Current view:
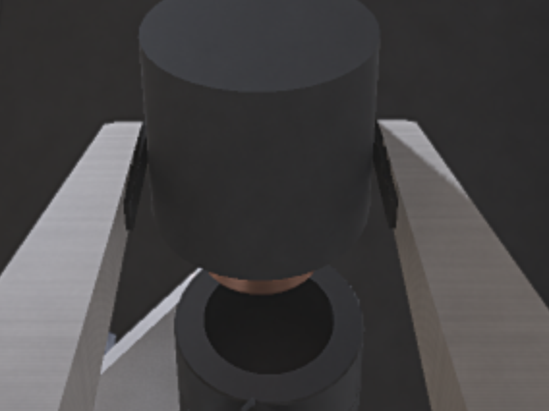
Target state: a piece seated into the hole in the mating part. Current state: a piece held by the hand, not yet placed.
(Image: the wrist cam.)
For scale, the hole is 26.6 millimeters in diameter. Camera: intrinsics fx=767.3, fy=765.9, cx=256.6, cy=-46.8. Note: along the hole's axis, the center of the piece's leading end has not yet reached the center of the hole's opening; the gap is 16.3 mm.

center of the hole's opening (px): (268, 315)
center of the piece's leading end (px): (261, 246)
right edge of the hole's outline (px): (333, 315)
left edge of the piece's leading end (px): (200, 246)
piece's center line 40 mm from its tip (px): (259, 72)
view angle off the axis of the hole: 41°
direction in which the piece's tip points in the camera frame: [0.01, 0.92, 0.39]
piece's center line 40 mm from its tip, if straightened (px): (259, 74)
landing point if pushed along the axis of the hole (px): (261, 306)

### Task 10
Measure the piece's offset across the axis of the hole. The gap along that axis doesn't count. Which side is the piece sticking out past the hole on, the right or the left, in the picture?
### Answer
left

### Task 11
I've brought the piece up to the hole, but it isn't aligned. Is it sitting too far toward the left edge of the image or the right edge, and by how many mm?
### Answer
The left edge, 1 mm

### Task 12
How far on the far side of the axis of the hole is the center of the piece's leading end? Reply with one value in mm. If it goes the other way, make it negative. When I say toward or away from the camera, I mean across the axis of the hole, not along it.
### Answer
2

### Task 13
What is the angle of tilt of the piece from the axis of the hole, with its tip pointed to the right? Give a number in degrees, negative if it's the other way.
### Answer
0
